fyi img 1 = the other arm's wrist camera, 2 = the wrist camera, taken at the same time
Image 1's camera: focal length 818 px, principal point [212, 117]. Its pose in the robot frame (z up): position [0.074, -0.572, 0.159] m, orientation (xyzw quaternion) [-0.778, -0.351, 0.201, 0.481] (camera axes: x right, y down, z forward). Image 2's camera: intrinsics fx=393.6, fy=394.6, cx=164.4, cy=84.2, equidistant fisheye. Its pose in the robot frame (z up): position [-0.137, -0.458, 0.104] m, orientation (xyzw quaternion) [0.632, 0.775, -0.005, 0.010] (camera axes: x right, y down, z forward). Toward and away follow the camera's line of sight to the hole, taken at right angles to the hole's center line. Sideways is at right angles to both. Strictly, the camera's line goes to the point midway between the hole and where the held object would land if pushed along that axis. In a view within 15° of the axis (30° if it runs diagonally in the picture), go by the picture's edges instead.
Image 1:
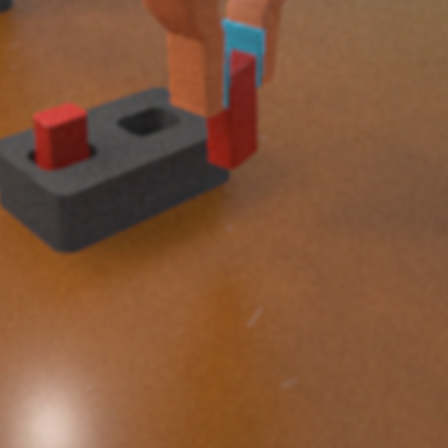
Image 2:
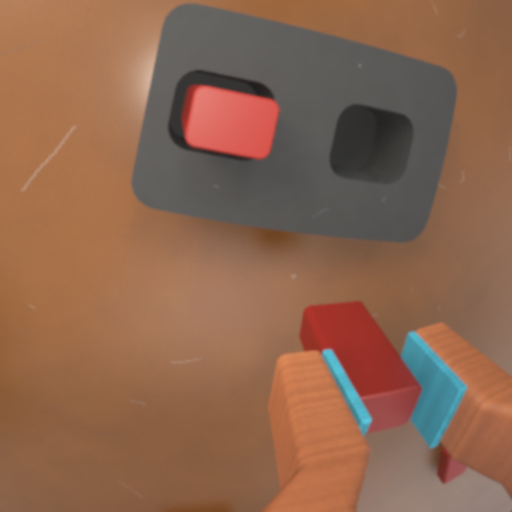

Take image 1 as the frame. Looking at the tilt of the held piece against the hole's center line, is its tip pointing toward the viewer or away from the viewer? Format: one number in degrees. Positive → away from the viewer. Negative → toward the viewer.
3

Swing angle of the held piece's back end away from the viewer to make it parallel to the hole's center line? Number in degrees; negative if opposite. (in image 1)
3

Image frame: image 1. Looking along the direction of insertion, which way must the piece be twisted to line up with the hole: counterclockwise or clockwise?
clockwise

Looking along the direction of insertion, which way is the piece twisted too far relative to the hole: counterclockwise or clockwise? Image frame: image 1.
counterclockwise

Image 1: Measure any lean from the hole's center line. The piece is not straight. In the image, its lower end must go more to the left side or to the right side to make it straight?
left

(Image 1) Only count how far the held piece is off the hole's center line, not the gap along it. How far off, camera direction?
32.1 mm too close to the camera.

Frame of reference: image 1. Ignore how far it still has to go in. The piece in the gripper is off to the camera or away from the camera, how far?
To the camera, 32.1 mm.
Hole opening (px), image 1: [149, 121]
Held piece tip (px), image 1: [233, 155]
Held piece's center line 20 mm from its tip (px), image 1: [231, 101]
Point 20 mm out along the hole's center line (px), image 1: [148, 70]
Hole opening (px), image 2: [373, 145]
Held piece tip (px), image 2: [331, 321]
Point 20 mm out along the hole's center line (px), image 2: [422, 160]
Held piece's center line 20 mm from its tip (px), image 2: [356, 369]
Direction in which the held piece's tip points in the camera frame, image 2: [0.11, 0.02, 0.99]
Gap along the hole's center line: 0.0047 m
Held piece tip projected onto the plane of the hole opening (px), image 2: [325, 311]
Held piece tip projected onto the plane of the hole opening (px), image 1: [233, 167]
